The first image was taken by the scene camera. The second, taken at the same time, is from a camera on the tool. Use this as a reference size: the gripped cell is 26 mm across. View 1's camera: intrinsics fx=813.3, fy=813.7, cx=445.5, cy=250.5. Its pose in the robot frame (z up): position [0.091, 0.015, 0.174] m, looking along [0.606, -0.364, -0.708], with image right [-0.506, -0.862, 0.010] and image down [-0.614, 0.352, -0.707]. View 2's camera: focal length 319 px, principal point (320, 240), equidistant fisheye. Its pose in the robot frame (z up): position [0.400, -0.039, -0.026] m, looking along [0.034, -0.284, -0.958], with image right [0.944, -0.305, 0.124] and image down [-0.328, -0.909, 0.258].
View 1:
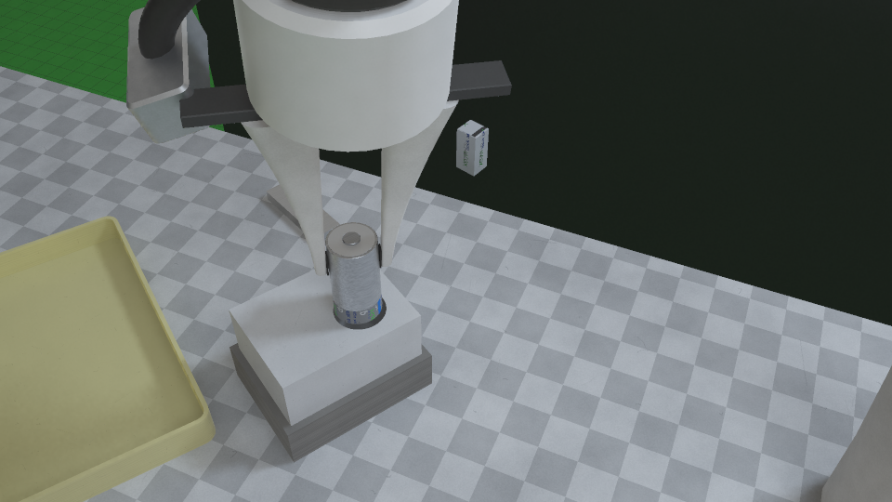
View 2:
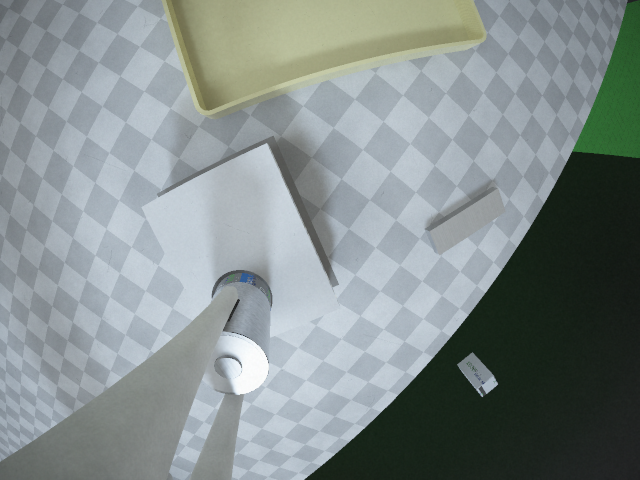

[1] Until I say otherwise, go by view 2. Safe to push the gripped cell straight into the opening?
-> Yes. It's lined up and straight, so slide it straight in.
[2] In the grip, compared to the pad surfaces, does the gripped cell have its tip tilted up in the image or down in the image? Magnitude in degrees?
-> Down, 2°
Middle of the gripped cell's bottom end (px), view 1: (358, 306)
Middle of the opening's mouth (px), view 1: (359, 309)
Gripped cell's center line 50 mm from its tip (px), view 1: (351, 239)
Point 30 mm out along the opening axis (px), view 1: (356, 270)
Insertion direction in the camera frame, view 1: [-0.01, 0.71, 0.71]
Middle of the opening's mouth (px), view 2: (241, 298)
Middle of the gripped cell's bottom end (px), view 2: (242, 299)
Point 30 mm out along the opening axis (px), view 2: (234, 332)
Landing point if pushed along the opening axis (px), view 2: (243, 297)
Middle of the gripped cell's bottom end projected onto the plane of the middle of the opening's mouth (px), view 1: (358, 308)
